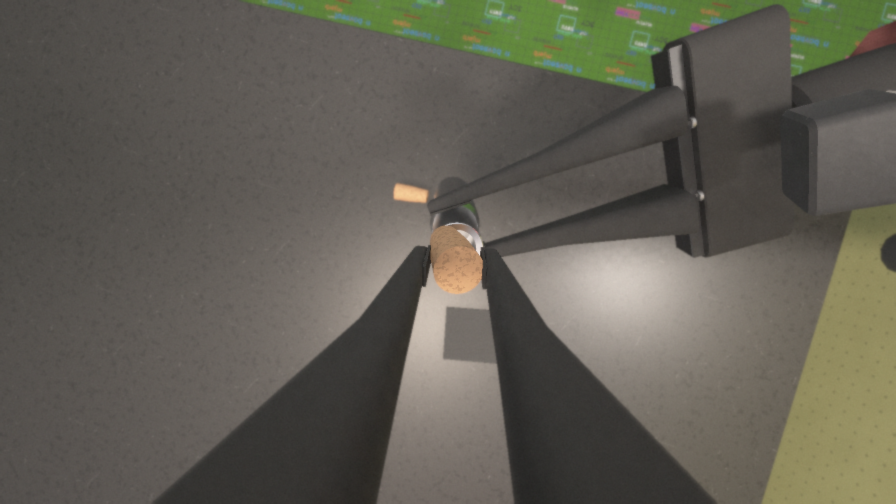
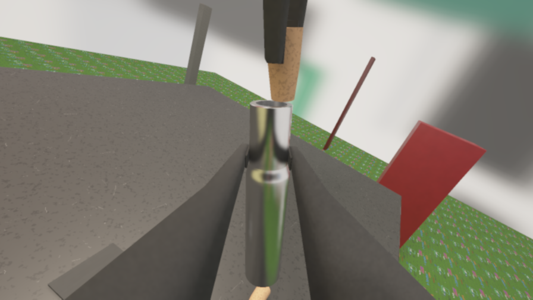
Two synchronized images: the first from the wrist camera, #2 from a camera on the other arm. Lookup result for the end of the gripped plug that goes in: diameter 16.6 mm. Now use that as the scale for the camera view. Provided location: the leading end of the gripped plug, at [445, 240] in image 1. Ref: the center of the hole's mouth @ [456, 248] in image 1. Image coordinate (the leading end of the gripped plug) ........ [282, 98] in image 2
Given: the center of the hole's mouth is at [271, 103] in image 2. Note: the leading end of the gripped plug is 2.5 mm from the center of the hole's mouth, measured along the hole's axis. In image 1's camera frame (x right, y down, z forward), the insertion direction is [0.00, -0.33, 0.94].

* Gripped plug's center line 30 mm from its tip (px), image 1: [456, 265]
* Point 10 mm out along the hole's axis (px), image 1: [457, 256]
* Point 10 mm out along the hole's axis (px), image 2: [272, 84]
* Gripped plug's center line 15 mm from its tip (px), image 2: [283, 70]
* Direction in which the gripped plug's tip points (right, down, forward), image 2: [0.01, 0.87, 0.50]
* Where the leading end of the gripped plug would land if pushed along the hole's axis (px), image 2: [282, 102]
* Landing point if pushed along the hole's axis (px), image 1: [445, 238]
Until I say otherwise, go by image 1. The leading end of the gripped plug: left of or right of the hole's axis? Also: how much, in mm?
Left, 5 mm
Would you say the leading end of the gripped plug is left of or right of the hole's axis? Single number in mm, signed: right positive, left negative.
-5
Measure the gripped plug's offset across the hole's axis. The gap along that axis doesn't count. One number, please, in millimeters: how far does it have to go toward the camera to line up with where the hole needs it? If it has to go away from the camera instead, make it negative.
-5 mm
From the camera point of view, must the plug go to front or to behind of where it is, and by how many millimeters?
To behind, 5 mm
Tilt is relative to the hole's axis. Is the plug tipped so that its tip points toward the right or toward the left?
Its tip points toward the left.
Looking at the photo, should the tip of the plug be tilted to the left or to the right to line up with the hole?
To the right.
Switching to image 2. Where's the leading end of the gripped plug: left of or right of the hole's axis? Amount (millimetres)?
Right, 6 mm
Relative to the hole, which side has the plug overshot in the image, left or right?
Right
